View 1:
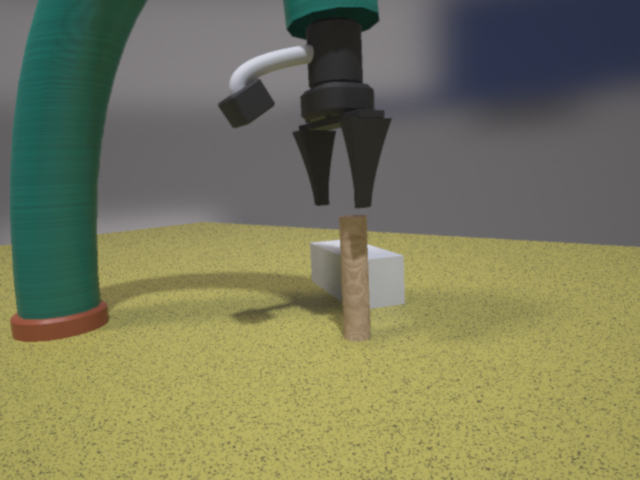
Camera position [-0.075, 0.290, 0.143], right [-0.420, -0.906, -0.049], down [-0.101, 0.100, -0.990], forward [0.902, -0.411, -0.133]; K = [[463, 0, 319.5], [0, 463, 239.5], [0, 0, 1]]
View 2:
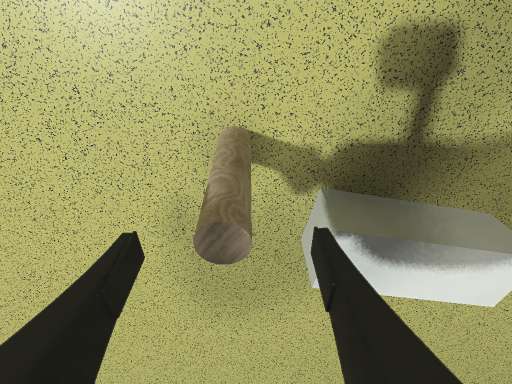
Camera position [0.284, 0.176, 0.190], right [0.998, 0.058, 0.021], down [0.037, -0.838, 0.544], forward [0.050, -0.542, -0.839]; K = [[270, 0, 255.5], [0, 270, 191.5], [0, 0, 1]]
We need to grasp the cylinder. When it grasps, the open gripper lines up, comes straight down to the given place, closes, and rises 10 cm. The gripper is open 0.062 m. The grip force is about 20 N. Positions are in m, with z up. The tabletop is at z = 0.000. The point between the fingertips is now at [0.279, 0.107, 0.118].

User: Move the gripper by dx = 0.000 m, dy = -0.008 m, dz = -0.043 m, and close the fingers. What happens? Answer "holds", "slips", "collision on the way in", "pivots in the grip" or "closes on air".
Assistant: holds

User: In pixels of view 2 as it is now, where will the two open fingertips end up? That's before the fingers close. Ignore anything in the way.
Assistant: [171, 195] and [292, 192]

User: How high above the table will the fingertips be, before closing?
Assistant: 0.074 m
